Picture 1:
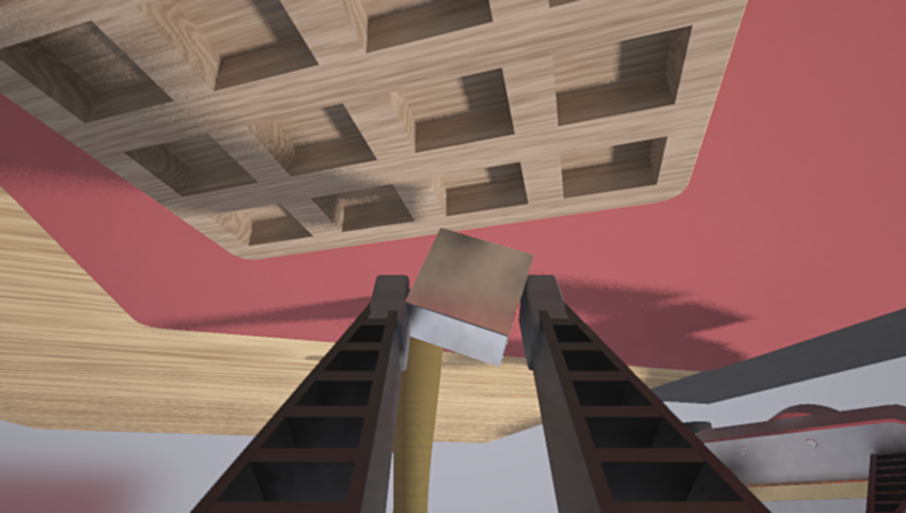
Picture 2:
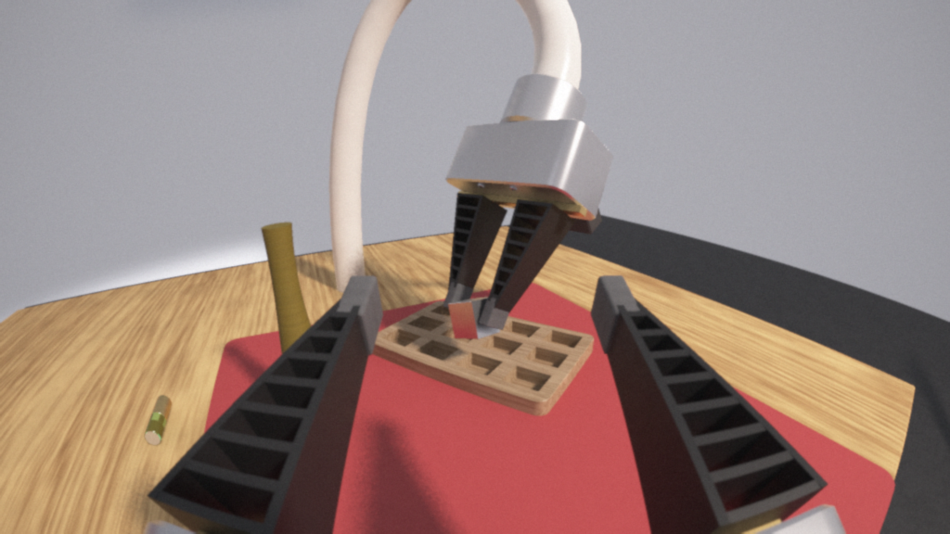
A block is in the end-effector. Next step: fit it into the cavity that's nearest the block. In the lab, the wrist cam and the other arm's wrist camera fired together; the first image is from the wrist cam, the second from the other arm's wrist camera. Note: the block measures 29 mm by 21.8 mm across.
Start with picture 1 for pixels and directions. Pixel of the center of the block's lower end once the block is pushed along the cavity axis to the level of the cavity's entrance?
(481, 194)
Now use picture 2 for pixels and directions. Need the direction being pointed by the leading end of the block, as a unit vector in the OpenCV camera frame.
[0.18, 0.98, -0.03]
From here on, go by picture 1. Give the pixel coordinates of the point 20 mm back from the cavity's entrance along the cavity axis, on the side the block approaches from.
(481, 242)
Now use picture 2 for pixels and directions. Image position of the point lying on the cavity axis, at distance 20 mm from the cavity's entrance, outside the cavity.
(478, 341)
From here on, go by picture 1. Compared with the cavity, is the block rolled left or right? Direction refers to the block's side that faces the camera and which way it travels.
right
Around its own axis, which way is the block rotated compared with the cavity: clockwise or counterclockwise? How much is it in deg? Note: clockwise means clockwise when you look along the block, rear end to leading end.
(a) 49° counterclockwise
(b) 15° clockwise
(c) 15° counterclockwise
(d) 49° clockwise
b
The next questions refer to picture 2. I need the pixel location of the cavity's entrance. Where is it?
(479, 363)
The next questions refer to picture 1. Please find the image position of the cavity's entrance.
(479, 191)
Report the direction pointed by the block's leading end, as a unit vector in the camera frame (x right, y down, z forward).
[0.34, -0.78, 0.53]
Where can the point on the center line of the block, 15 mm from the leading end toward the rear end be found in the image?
(468, 299)
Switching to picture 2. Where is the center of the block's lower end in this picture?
(477, 335)
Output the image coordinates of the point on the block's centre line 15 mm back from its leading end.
(473, 316)
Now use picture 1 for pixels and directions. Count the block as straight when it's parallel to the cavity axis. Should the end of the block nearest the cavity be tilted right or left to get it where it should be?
left
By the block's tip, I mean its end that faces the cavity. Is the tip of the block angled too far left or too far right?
Too far right
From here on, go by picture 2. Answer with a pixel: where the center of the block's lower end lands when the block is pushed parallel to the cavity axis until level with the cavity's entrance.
(478, 364)
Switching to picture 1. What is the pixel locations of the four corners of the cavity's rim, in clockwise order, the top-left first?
(426, 177), (520, 161), (528, 204), (446, 216)
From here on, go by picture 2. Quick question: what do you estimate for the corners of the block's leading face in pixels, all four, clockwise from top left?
(454, 338), (476, 332), (500, 332), (478, 339)
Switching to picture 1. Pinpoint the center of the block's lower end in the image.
(483, 260)
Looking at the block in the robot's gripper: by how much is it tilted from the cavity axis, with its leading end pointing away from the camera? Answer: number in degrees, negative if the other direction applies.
8
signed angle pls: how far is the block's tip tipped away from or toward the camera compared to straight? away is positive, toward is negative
+8°
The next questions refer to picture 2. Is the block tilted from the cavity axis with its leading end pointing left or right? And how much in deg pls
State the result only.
right, 8°
